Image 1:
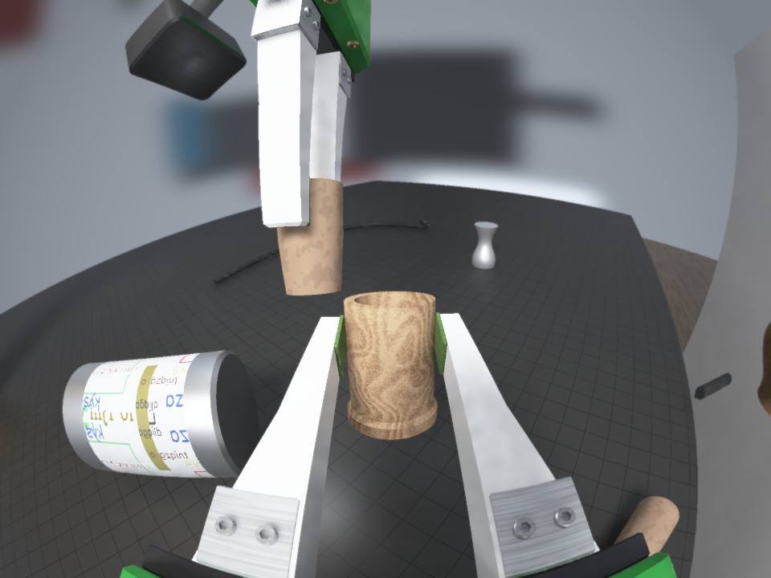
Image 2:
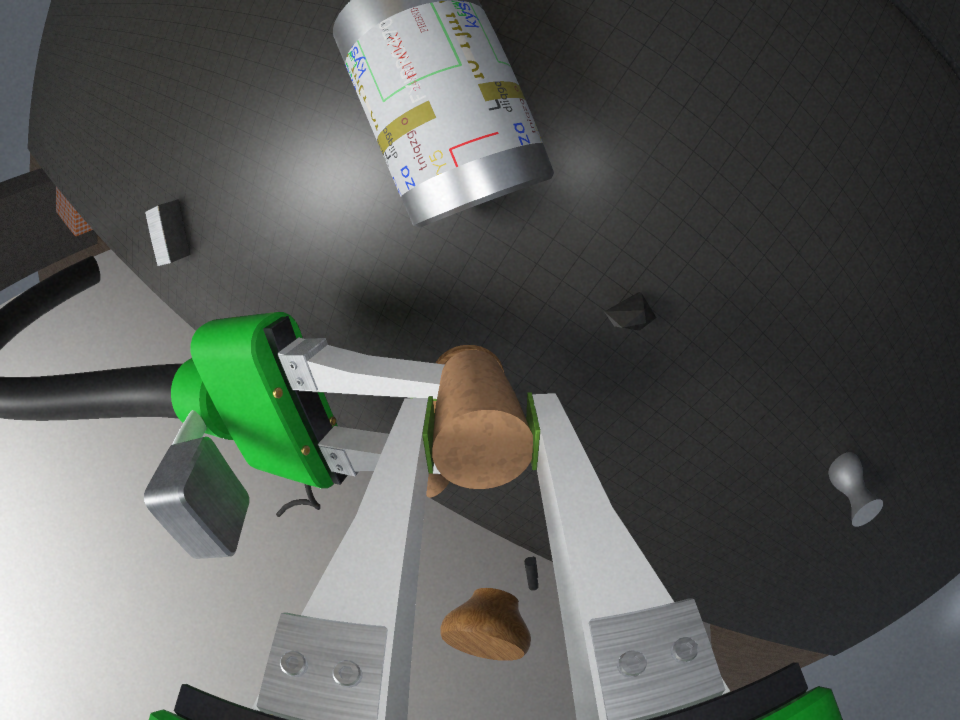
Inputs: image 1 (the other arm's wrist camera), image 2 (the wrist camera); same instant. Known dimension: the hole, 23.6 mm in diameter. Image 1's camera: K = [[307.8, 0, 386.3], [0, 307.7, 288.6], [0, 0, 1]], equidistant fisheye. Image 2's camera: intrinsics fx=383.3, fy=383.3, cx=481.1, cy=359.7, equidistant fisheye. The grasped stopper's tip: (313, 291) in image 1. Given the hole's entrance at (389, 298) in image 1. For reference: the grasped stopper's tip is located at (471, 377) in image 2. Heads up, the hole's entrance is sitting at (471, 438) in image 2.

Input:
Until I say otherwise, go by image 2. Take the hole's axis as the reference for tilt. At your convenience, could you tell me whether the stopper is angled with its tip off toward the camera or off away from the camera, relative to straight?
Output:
Away
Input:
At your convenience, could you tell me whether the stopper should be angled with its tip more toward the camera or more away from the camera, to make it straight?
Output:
Toward
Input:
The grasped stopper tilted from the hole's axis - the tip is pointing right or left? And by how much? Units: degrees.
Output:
2.3 degrees left
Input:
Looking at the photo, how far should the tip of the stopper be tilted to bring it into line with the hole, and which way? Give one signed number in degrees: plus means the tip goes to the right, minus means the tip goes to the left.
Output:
2.3°
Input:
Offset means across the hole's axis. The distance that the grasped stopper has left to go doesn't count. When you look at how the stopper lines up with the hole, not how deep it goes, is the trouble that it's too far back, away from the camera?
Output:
No
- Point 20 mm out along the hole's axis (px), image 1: (387, 238)
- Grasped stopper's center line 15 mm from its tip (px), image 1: (311, 249)
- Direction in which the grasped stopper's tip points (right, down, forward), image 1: [0.05, 0.99, 0.11]
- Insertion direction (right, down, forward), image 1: [0.03, 0.99, 0.15]
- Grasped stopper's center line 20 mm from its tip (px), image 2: (477, 412)
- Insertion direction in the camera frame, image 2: [-0.06, -0.46, 0.88]
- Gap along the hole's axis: 0.002 m
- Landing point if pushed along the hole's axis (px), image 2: (471, 374)
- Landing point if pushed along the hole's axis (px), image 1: (314, 298)
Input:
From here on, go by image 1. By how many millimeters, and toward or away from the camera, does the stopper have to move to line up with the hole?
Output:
8 mm toward the camera.
